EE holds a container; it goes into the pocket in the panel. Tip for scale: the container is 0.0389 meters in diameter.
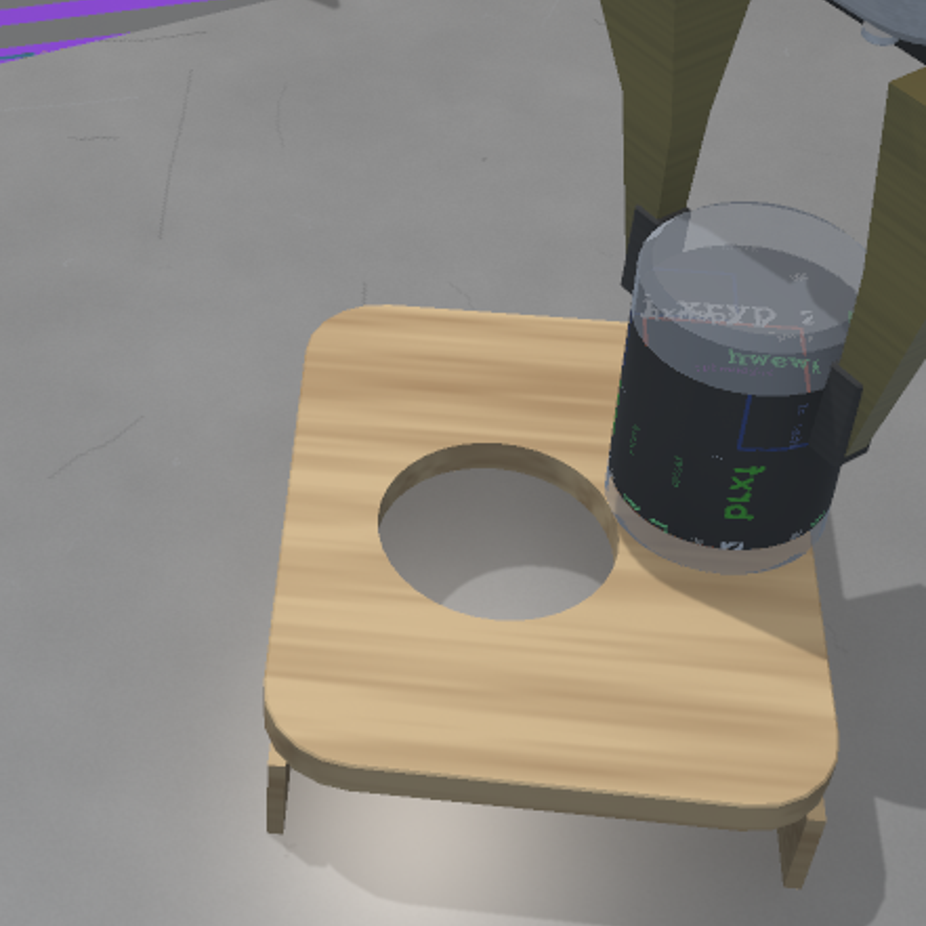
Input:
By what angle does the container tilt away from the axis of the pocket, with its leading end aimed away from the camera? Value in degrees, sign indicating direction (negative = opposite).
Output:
-1
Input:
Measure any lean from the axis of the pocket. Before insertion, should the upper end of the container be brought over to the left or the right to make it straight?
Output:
right
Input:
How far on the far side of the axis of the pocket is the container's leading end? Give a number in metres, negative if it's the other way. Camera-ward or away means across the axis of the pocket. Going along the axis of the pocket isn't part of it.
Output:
0.013
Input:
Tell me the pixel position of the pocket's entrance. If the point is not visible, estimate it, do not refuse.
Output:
[497, 527]
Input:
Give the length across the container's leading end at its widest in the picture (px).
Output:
201
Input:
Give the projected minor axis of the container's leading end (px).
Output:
134
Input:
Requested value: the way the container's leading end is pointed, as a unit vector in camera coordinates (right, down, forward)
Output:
[0.04, 0.75, 0.66]
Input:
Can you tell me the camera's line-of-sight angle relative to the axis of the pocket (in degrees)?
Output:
43
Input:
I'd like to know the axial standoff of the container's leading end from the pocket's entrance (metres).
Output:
0.004
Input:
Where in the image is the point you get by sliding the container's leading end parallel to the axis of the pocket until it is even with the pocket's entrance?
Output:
[709, 517]
